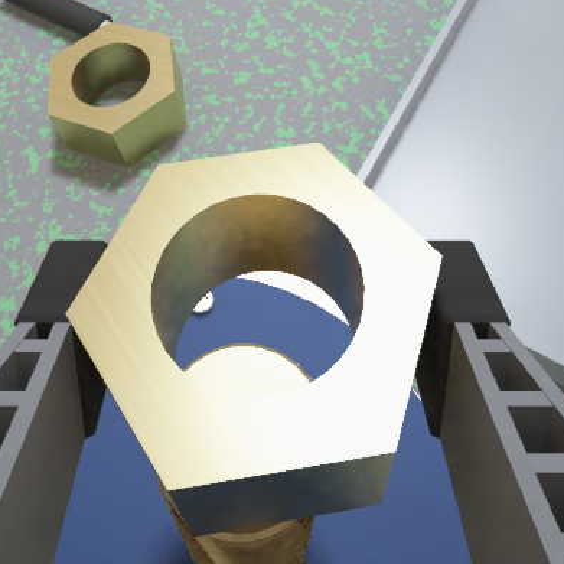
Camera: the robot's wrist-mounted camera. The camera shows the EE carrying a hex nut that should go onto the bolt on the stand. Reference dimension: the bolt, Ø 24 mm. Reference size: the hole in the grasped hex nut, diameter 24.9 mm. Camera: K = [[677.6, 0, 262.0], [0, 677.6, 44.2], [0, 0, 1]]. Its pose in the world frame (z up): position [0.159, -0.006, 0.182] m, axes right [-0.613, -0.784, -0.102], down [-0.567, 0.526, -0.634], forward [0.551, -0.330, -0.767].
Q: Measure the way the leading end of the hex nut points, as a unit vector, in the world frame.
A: [-0.06, 0.11, -0.99]

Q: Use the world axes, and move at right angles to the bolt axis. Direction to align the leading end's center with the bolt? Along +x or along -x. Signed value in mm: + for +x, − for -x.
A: -5.3

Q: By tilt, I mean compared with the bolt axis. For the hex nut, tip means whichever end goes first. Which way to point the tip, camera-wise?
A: Away from the camera.

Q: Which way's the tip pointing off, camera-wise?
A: Toward the camera.

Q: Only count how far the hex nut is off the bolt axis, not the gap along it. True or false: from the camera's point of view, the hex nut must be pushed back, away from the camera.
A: False

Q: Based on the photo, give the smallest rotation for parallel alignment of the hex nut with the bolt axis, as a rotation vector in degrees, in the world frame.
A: [1, -3, 0]

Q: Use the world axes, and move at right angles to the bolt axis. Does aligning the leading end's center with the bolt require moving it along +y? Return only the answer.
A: yes

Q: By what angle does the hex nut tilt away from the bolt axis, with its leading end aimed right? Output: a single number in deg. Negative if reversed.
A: 3

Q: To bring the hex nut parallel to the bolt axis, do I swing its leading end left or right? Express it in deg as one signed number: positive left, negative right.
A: 3
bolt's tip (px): (241, 432)
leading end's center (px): (265, 355)
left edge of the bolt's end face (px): (158, 435)
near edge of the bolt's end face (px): (243, 534)
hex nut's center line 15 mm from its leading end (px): (259, 305)
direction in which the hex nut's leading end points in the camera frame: [0.05, 0.72, 0.69]
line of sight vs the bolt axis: 14°

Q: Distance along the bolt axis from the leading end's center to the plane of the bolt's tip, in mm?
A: Can't tell exactly when looking along the axis: roughly 0 to 8 mm. A look from the side would settle it.
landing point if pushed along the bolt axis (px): (265, 359)
